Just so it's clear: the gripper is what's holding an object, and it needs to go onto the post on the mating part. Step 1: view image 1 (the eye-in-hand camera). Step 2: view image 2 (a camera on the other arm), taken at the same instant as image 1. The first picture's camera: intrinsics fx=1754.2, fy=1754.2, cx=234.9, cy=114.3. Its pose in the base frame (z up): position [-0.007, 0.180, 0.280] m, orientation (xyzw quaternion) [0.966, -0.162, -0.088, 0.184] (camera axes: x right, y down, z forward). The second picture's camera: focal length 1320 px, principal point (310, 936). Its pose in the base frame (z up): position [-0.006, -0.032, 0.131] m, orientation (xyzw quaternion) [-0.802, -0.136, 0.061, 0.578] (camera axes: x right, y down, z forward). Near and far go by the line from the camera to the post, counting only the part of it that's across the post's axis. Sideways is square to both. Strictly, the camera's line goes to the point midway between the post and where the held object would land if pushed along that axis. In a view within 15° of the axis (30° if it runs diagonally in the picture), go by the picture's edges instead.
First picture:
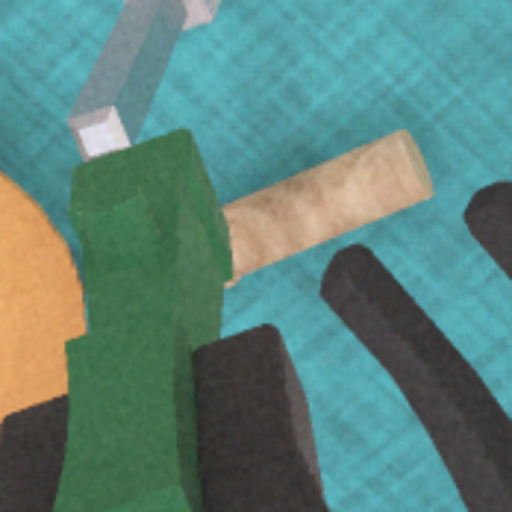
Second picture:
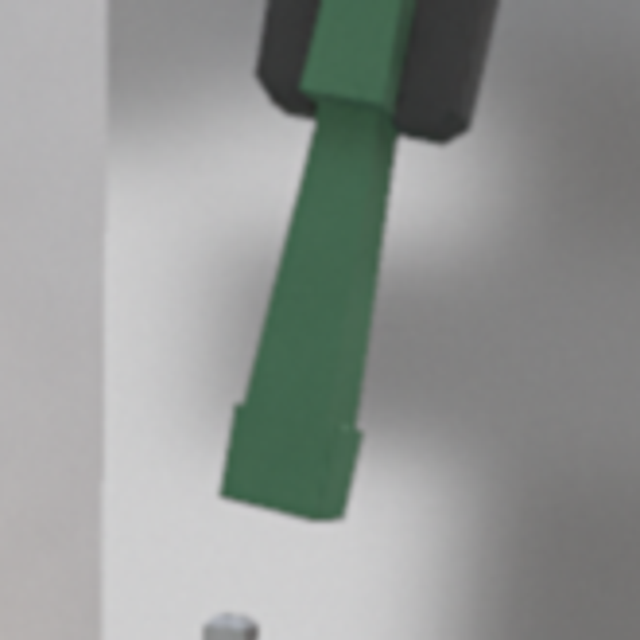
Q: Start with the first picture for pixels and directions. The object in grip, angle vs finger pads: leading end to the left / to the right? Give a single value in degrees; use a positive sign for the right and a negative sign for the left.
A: 0

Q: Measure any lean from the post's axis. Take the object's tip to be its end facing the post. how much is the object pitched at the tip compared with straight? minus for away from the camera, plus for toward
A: -6°

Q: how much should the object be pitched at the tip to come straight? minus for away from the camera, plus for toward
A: +6°
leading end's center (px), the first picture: (151, 200)
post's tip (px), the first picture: (97, 139)
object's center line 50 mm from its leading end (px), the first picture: (154, 477)
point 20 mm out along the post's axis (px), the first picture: (58, 224)
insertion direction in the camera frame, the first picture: [0.11, -0.38, 0.92]
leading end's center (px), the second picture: (282, 510)
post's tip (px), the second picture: (231, 614)
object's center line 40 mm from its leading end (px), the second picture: (361, 113)
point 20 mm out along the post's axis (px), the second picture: (238, 438)
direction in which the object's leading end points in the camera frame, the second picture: [-0.21, 0.90, 0.37]
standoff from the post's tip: 12.5 mm
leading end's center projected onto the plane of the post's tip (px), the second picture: (277, 622)
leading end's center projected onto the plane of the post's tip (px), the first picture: (170, 148)
